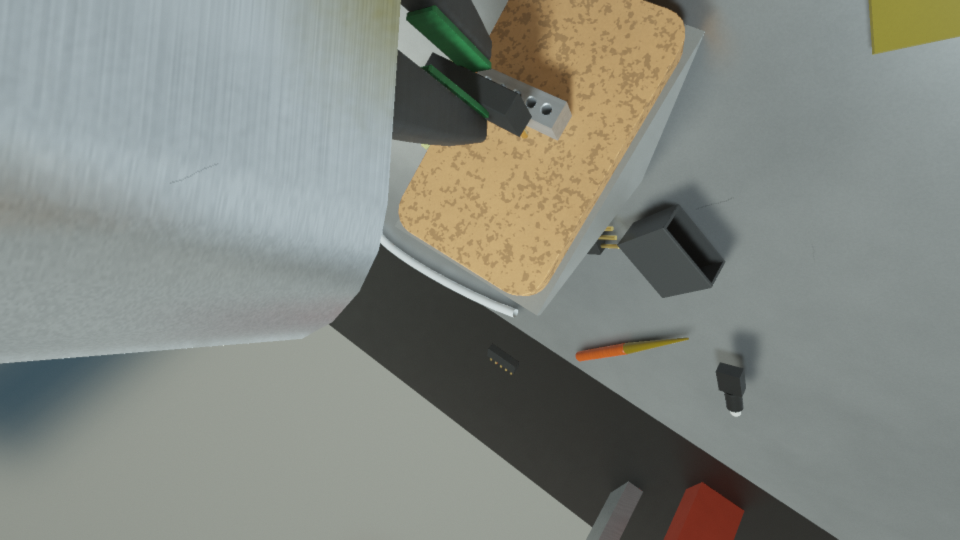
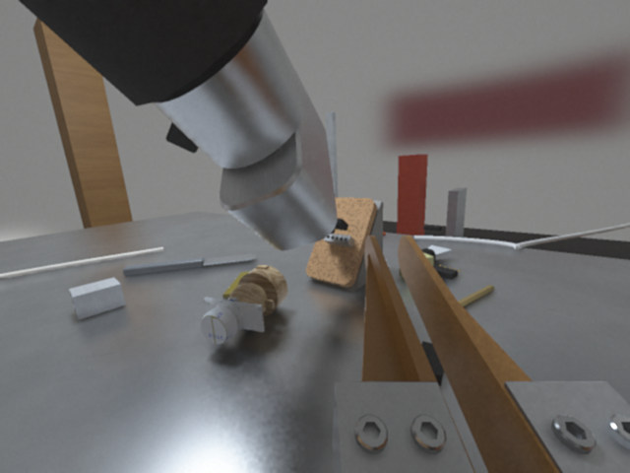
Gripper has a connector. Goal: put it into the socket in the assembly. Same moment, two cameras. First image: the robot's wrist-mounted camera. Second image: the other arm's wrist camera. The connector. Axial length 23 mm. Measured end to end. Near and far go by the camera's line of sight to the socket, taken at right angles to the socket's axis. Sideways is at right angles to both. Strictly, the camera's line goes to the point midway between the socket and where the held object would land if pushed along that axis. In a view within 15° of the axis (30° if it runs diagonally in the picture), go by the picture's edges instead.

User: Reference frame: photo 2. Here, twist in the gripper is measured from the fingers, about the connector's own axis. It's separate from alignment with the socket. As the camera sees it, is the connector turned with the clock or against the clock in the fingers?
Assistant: with
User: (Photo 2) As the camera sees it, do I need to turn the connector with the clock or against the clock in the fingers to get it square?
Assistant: against
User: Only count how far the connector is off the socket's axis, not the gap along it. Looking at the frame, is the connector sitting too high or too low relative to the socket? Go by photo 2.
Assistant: Too high
